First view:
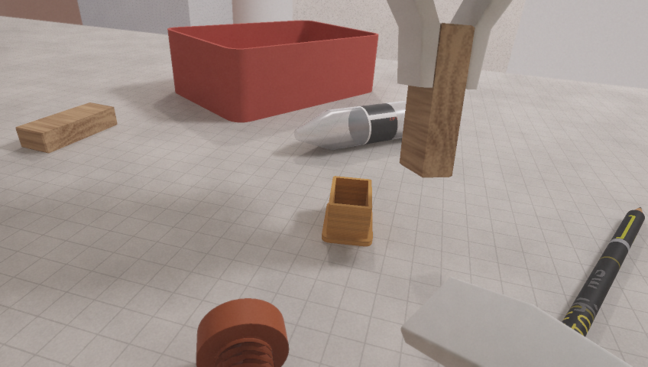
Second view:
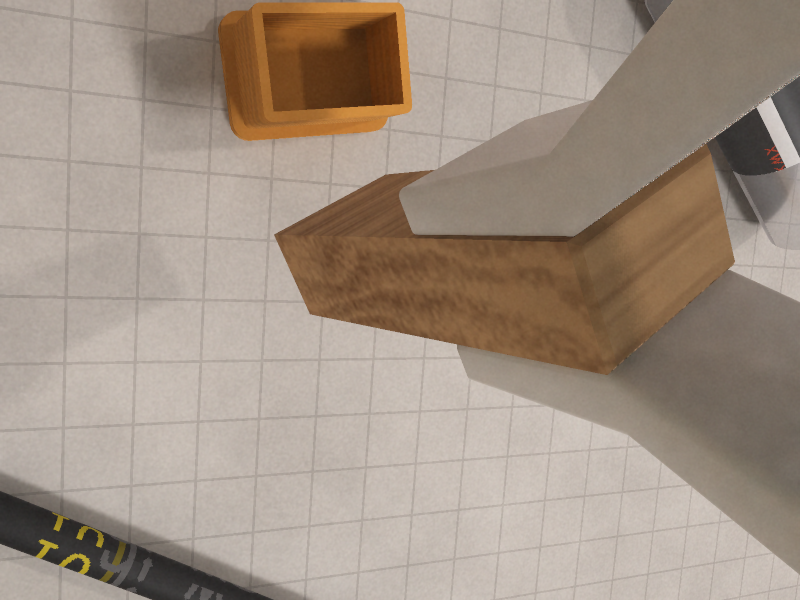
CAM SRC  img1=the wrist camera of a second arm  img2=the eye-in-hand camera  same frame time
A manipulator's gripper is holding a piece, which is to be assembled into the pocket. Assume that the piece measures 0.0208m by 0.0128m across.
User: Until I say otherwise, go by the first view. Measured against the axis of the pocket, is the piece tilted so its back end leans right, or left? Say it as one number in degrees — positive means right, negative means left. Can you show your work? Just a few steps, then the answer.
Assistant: Tip at (424, 170)
50 mm back along its center line: (441, 40)
If it were straight, that would be at (449, 42)
The difference has a component of 6.0 px left
At about 2.86 px/mm, that's 6.0 / 2.86 = 2.1 mm
Its back end leans asin(2.1 / 50) = 2° that way, so its tip points right
Final answer: -2
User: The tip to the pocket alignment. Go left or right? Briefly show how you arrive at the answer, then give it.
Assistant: Tip at (424, 170), pocket at (351, 191)
Gap along the axis ≈ 16.9 mm
Pushed straight in, it lands at (417, 206)
Its miss has a component of 67.2 px right
Scale that way ≈ 2.31 px/mm
Offset = 67.2 / 2.31 = 29.1 mm
Final answer: left
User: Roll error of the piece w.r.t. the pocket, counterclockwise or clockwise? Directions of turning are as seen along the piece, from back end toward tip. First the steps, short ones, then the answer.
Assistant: Across its tip, its midline runs from (411, 170) to (436, 170)
Matched to the pocket, that would run from (410, 169) to (438, 171)
So it's rolled about 19° counterclockwise
Final answer: counterclockwise
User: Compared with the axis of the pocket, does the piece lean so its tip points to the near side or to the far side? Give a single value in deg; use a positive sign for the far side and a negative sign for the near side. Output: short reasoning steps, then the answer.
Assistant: If it were straight, the piece would be seen about 65° from end-on
It's seen about 76° from end-on
Its back end leans 76 - 65 = 11° to the far side, so its tip points to the near side
Final answer: -11
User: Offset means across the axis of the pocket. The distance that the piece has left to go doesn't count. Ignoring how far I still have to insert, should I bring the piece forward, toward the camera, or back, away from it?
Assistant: I should bring it back.
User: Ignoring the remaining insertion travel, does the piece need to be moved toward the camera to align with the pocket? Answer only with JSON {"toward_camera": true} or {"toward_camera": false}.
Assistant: {"toward_camera": false}
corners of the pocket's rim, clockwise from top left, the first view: (336, 177), (368, 180), (368, 206), (332, 203)
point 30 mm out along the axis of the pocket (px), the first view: (357, 128)
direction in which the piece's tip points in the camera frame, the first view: [-0.05, 0.96, 0.29]
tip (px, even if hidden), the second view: (346, 242)
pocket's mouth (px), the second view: (336, 60)
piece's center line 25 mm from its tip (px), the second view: (452, 246)
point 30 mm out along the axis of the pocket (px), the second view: (411, 25)
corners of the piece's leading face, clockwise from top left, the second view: (277, 236), (381, 181), (406, 247), (309, 307)
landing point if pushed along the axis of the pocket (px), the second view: (312, 235)
